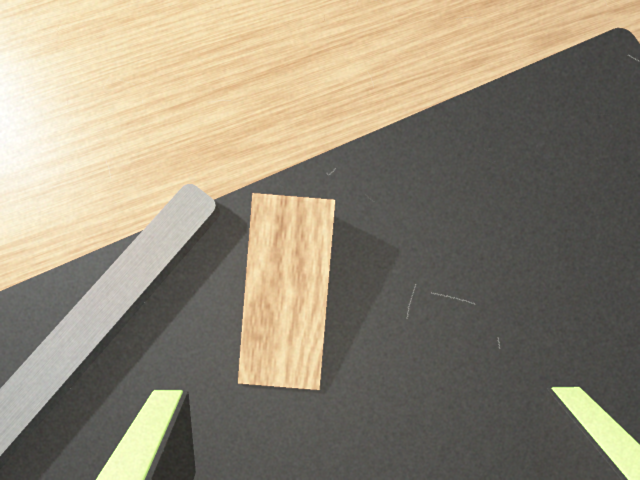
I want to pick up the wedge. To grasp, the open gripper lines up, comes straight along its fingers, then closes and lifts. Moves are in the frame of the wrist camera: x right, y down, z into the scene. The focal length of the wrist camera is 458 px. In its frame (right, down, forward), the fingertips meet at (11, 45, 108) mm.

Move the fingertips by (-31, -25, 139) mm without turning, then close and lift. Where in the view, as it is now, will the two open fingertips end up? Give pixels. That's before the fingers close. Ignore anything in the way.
(207, 278) and (359, 277)

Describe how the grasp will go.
The fingers miss it, and close on air.

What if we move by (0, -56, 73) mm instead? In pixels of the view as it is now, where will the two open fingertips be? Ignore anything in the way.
(244, 211) and (450, 211)
